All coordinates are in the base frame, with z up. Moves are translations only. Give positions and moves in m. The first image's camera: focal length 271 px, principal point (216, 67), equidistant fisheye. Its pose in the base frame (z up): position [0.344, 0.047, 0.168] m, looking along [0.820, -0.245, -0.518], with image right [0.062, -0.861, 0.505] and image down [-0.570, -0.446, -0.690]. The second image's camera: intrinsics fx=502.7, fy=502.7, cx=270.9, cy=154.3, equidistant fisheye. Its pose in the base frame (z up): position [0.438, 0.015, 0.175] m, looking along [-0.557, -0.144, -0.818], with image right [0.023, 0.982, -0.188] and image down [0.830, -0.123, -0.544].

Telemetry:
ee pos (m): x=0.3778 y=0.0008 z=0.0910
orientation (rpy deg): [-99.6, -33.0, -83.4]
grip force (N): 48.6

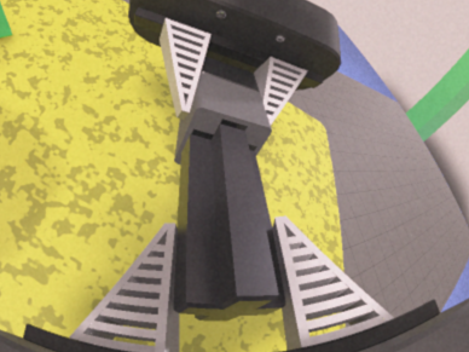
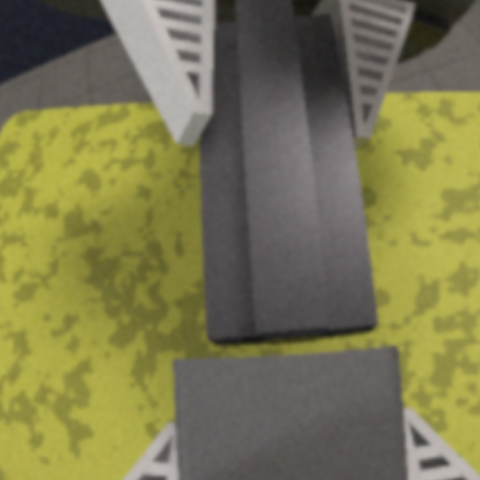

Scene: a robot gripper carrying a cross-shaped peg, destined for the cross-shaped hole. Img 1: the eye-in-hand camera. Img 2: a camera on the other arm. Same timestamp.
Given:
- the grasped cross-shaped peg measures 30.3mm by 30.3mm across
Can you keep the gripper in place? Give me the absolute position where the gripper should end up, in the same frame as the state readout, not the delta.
x=0.3778 y=0.0008 z=0.0910
